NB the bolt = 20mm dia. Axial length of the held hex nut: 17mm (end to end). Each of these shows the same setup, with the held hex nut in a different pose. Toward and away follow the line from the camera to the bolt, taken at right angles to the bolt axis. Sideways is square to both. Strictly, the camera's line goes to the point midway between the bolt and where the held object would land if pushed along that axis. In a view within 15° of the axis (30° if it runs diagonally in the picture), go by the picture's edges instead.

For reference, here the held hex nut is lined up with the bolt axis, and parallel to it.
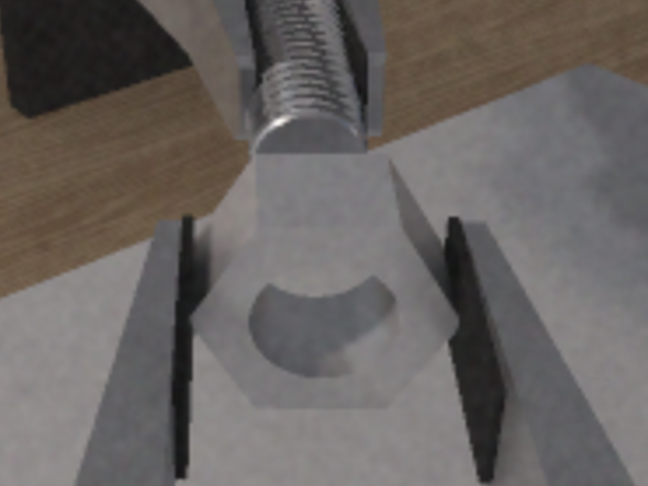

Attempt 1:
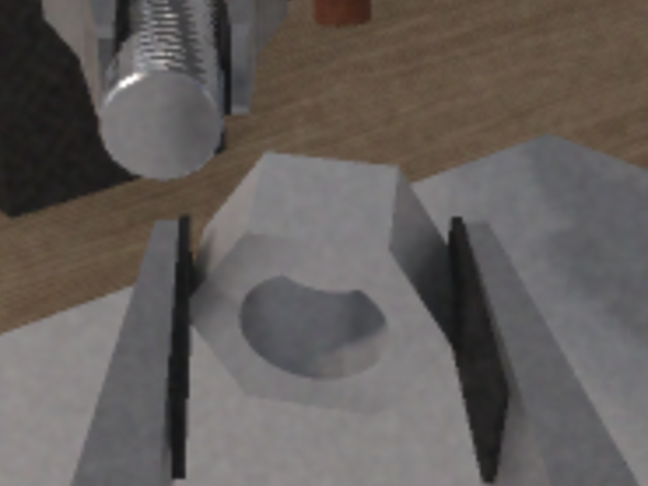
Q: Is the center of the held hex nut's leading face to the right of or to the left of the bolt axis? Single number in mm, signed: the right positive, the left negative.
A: 25
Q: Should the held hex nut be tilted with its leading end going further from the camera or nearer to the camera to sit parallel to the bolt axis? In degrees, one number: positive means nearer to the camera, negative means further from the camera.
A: -10
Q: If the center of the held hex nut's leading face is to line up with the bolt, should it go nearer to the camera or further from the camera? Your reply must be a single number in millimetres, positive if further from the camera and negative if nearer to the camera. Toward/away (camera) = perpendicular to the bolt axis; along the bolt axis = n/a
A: -11
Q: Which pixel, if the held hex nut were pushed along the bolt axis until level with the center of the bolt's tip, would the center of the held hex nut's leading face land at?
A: (321, 187)

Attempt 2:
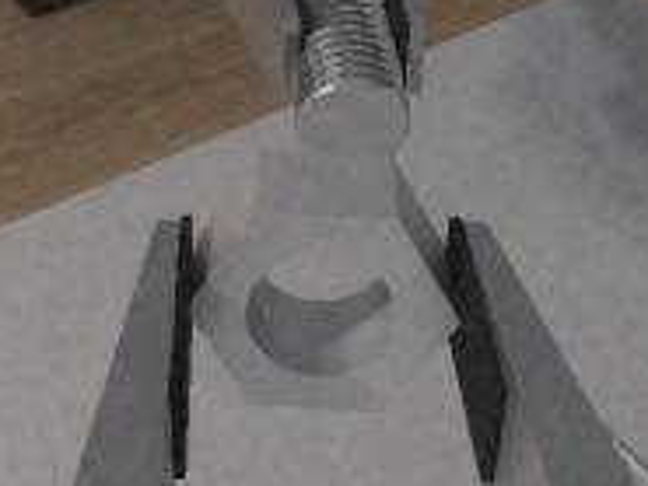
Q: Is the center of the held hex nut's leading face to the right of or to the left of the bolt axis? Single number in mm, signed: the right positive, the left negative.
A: -7
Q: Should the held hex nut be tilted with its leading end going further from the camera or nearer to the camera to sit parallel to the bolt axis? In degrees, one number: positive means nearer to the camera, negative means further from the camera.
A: 9
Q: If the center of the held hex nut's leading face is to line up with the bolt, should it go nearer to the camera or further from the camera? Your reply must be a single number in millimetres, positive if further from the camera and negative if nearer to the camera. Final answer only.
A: 3
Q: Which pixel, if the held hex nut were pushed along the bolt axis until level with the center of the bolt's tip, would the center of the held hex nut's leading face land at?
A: (309, 116)

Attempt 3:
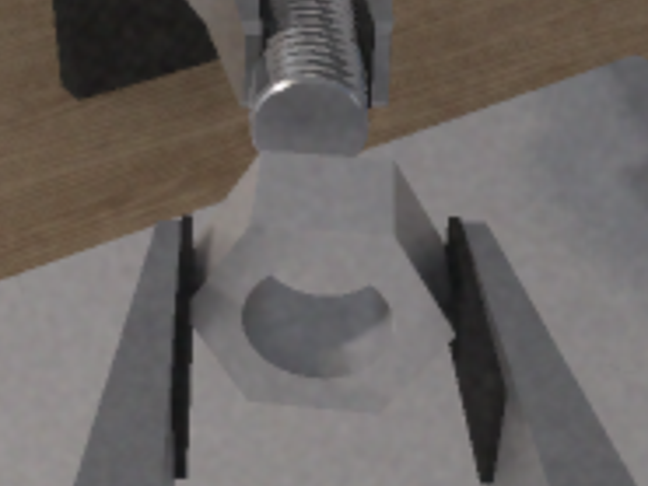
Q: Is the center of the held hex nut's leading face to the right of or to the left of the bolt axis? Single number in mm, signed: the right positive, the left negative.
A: 2
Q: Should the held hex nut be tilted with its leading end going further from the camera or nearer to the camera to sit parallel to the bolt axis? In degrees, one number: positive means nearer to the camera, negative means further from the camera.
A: 0
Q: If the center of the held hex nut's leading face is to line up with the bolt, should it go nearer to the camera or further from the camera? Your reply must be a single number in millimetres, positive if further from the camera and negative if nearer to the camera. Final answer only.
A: -5
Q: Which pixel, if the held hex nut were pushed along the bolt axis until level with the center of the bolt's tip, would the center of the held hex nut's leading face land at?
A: (321, 153)

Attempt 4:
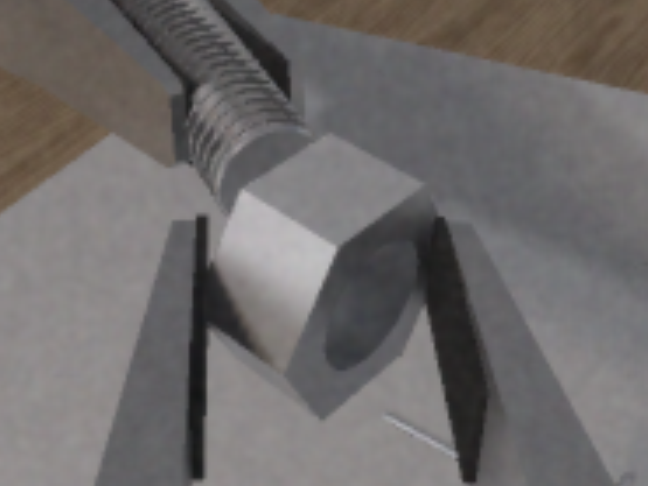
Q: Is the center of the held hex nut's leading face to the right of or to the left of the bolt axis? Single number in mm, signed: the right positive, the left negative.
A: -5
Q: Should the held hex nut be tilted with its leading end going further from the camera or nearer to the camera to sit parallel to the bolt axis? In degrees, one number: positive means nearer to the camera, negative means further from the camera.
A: -14
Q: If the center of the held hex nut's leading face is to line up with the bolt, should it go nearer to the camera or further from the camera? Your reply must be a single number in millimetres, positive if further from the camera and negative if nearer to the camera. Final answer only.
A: 4
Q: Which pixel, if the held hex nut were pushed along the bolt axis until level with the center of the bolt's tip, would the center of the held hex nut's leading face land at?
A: (238, 180)

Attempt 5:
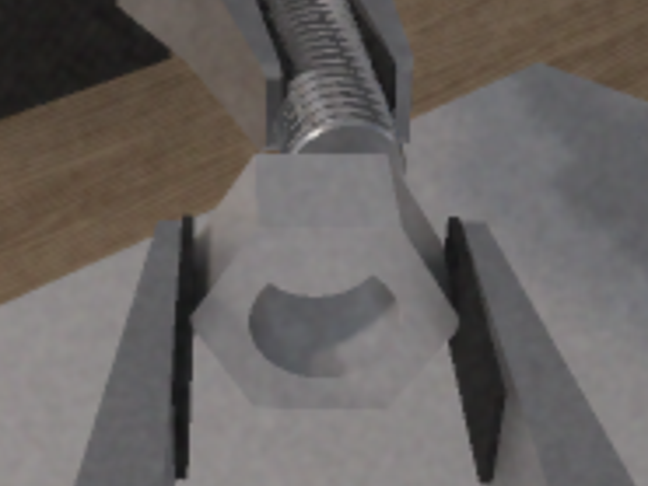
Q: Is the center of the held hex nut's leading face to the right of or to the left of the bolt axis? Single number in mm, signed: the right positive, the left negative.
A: -7
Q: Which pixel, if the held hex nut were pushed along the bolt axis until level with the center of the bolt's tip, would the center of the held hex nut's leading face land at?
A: (304, 183)

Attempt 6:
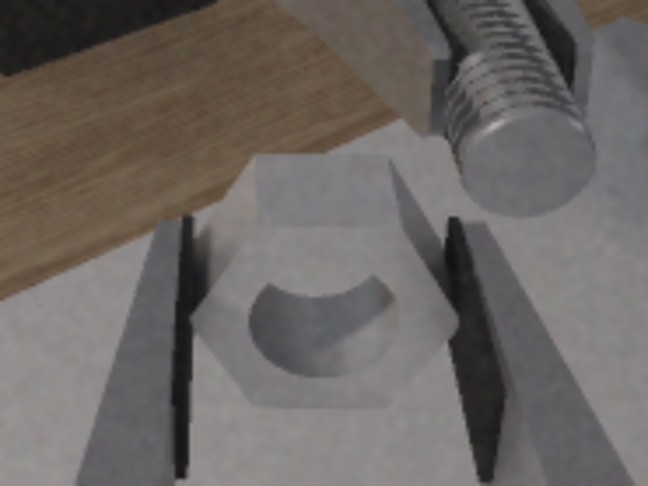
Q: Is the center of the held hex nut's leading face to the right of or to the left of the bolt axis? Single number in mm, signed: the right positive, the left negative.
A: -32
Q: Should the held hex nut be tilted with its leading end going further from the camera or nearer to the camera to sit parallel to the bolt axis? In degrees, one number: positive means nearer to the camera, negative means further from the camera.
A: 3
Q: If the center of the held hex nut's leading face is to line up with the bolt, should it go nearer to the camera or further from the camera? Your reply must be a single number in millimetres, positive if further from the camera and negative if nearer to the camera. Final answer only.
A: -3
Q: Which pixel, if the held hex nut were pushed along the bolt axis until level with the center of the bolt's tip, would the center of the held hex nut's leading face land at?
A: (316, 238)

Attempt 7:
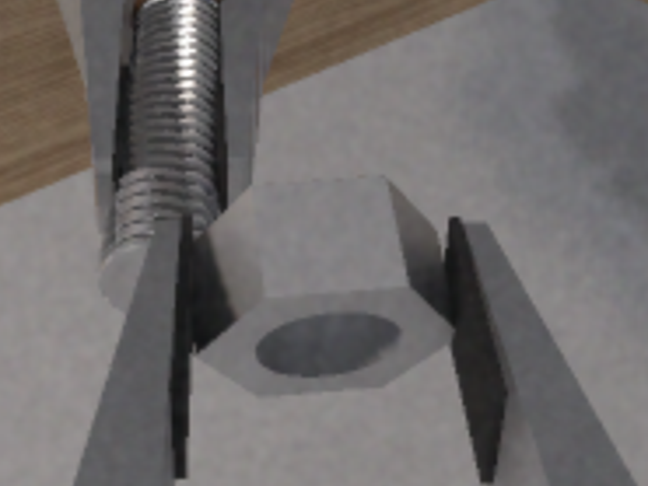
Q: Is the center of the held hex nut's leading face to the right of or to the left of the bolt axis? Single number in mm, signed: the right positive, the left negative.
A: 24
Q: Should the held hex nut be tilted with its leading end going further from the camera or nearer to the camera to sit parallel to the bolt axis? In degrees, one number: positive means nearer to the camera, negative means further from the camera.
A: -13
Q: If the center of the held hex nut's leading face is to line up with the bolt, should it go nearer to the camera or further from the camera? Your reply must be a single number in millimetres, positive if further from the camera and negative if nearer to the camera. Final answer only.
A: 20
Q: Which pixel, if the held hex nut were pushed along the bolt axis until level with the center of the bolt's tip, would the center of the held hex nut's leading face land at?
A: (310, 204)
